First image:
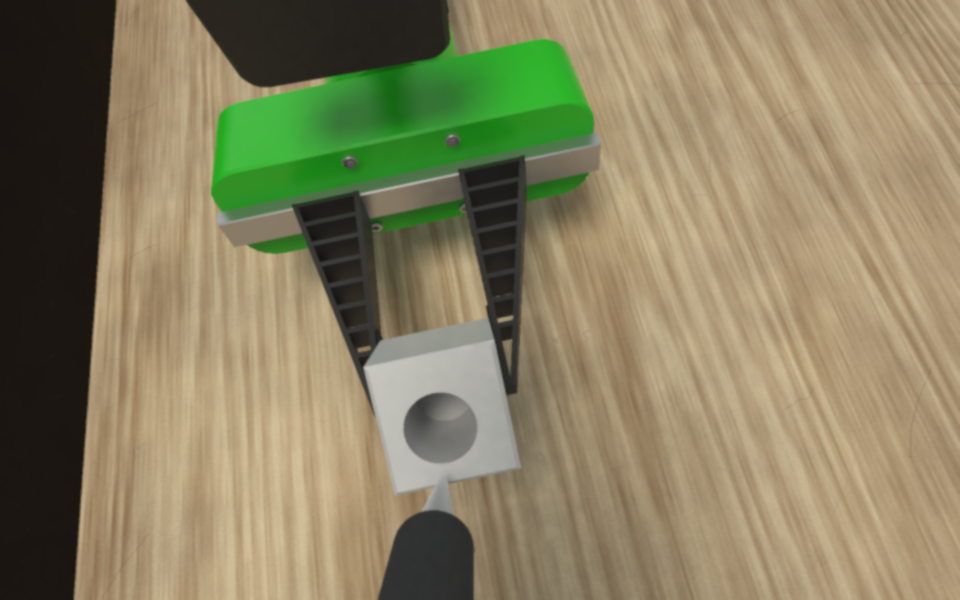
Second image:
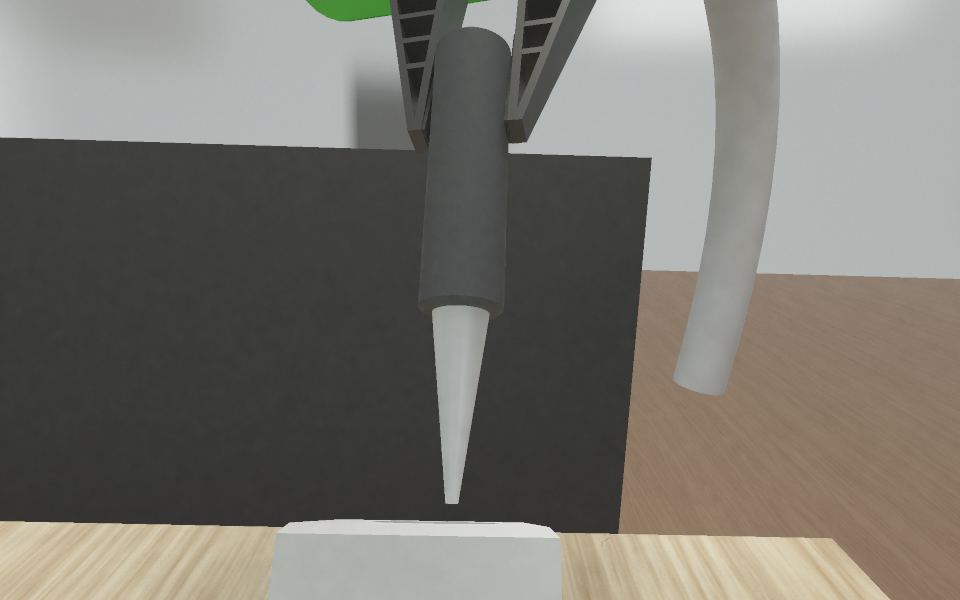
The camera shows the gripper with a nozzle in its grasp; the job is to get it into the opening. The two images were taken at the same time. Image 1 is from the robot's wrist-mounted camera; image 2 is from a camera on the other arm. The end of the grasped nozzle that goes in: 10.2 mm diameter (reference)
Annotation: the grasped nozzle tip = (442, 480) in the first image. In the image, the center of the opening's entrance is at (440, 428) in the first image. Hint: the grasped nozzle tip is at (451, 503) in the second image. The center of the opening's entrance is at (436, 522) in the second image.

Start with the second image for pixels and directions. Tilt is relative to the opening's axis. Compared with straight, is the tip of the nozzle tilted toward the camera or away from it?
The tip is tilted 2° away from the camera.

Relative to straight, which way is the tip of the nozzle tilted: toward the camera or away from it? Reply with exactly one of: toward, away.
away

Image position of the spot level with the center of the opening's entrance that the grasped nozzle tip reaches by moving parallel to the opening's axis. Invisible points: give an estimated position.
(451, 521)

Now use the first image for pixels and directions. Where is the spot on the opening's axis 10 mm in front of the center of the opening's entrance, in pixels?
(439, 443)

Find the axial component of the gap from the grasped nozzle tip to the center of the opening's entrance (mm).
2.7 mm

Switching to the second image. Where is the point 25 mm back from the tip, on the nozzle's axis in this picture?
(458, 352)

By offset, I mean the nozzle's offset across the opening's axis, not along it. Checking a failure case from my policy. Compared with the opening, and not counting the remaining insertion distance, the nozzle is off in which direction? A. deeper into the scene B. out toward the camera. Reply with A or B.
A

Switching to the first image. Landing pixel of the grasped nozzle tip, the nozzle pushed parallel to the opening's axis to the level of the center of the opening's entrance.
(443, 475)

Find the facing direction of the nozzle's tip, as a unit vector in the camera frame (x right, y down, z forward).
[-0.01, -0.10, 1.00]

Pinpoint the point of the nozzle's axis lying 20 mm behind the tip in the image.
(437, 517)

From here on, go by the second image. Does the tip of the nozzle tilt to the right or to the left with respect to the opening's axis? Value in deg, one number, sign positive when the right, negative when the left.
-1

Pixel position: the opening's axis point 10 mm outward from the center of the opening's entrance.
(439, 450)
